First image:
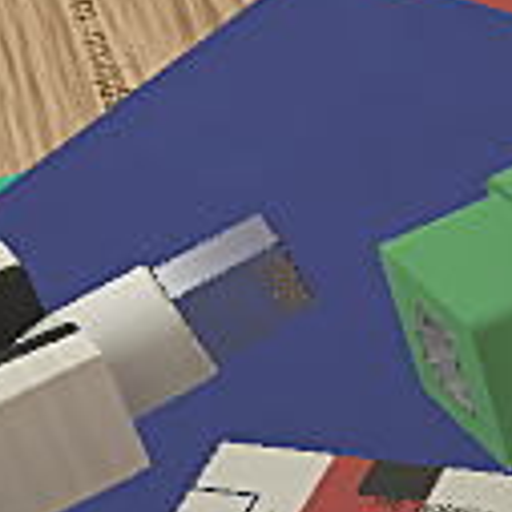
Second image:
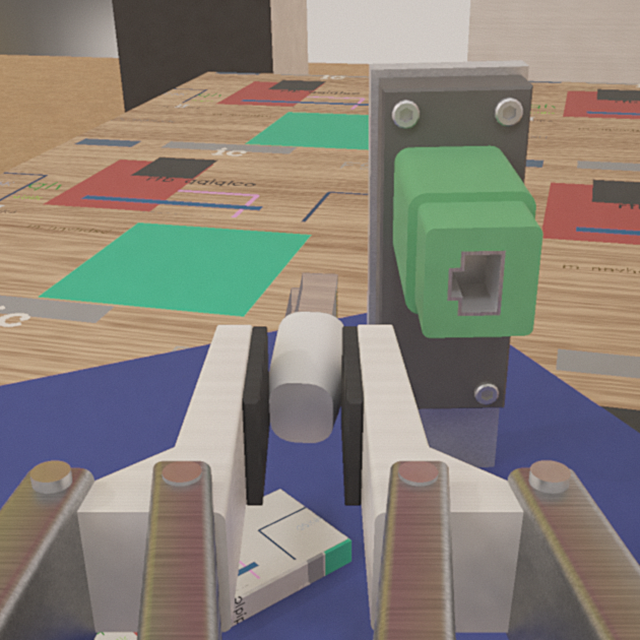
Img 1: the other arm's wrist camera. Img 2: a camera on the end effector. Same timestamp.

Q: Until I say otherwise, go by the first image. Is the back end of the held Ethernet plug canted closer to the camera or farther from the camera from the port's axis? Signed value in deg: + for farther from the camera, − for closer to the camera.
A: 10.4
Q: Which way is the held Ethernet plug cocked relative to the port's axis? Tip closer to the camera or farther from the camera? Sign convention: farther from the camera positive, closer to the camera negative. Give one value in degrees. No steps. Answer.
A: -10.4
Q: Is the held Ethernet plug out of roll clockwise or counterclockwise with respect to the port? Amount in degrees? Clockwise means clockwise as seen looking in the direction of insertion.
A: clockwise, 1.1°
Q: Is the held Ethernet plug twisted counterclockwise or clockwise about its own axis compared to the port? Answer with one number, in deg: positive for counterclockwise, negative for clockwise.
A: -1.1
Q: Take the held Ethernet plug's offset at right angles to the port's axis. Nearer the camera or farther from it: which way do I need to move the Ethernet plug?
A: Nearer the camera.
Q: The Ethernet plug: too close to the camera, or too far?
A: Too far
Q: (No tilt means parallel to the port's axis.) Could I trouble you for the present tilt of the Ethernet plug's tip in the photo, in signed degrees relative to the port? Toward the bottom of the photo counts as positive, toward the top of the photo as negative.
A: -4.5°
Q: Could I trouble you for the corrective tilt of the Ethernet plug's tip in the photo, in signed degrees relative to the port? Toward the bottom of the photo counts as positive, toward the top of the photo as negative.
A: +4.5°
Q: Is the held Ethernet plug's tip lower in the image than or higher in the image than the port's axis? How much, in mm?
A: higher, 18.2 mm
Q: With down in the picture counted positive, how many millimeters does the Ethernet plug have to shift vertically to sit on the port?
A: 18.2 mm
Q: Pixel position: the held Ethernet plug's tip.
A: [290, 260]
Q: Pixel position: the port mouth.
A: [445, 359]
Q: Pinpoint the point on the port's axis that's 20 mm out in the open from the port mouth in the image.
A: [293, 431]
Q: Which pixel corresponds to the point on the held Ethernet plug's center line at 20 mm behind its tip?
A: [145, 339]
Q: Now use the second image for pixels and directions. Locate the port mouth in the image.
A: [481, 283]
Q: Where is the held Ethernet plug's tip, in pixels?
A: [320, 298]
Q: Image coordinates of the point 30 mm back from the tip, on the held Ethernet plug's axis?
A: [303, 397]
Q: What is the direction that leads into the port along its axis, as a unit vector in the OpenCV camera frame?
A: [0.01, -0.48, 0.88]
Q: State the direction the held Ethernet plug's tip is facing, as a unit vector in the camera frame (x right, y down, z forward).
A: [0.10, -0.62, 0.78]
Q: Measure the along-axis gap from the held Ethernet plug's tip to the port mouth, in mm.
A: 4.4 mm
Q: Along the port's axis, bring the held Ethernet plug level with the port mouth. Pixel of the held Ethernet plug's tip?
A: [320, 290]
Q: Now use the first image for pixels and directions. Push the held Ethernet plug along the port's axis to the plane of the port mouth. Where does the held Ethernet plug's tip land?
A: [322, 246]
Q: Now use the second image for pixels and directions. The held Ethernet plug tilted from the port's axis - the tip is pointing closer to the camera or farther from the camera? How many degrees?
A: closer, 8.5°
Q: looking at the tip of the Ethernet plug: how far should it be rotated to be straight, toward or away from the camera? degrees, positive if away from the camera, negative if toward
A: +8.5°
